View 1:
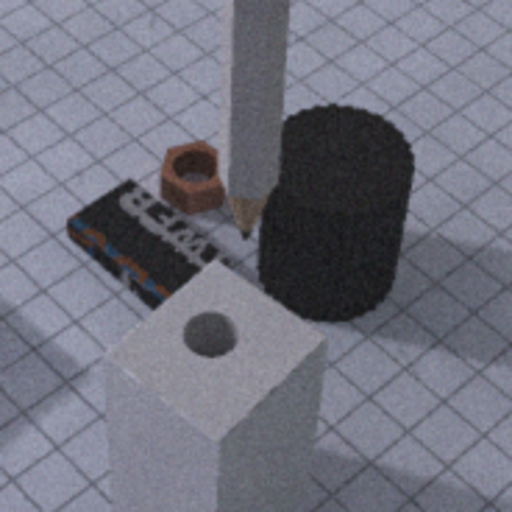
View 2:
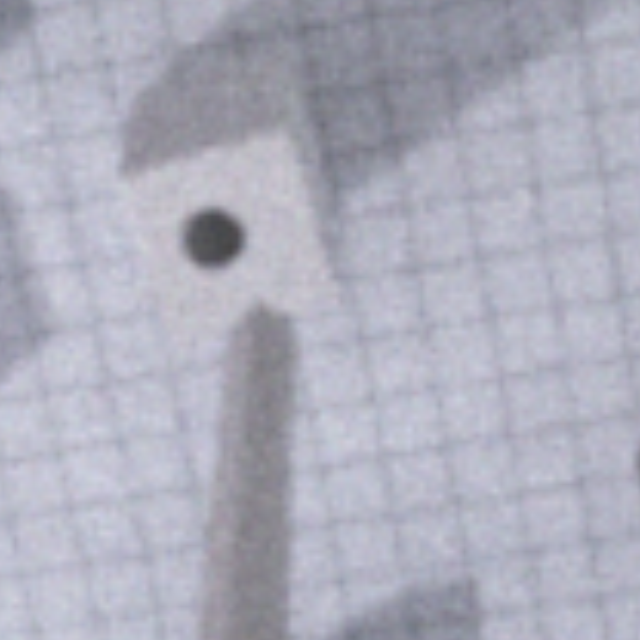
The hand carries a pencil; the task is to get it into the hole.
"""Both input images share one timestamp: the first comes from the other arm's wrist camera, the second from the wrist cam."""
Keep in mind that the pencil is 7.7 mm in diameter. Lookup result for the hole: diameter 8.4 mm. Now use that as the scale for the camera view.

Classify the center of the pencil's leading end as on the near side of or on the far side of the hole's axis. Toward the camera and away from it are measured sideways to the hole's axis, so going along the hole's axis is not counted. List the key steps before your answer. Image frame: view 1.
View 1: leading end at (245, 238), hole at (211, 334)
View 2: leading end at (263, 305), hole at (213, 239)
Let g be the gap along the axis, d the offset away from view 1's camera, and s the offset to the right in view 1
s ≈ 4.2 mm
In view 1 it looks 12.6 mm out along the axis: 0.6 g + 0.8 d - 0.01 s = 12.6
In view 2 it looks 7.2 mm out along the axis: 0.3 g - 0.47 d - 0.83 s = 7.2
Solving: g = 27.8 mm, d = -5.0 mm
Answer: near side
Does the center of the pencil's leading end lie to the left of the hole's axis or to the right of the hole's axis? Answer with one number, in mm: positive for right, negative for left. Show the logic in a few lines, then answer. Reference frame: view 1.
Leading end at (245, 238), hole at (211, 334)
Gap along the axis ≈ 27.9 mm
Pushed straight in, it lands at (238, 363)
Its miss has a component of 28.6 px right
Scale that way ≈ 6.82 px/mm
Offset = 28.6 / 6.82 = 4.2 mm
Answer: 4.2
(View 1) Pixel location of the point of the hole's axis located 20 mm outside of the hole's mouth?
(214, 246)
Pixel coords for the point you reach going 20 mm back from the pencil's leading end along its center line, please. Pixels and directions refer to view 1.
(250, 128)
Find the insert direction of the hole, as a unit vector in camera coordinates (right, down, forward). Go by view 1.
[-0.06, 0.66, 0.75]
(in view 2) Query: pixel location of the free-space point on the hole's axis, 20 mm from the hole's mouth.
(209, 289)
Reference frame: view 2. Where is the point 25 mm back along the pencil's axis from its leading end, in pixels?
(258, 382)
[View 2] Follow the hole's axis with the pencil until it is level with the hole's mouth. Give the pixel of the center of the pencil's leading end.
(264, 234)
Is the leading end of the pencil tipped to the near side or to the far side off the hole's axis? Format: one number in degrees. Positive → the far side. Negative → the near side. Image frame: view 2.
0
